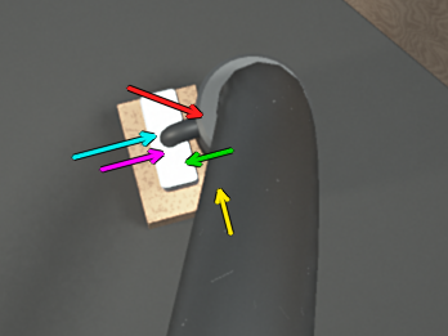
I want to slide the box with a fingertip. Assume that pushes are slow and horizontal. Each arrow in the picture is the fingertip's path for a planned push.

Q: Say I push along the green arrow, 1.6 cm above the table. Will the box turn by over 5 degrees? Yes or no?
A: No

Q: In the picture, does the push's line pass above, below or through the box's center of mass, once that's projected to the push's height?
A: Through it

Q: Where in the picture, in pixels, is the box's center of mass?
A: [171, 160]

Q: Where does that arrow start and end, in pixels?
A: From [231, 150] to [188, 161]
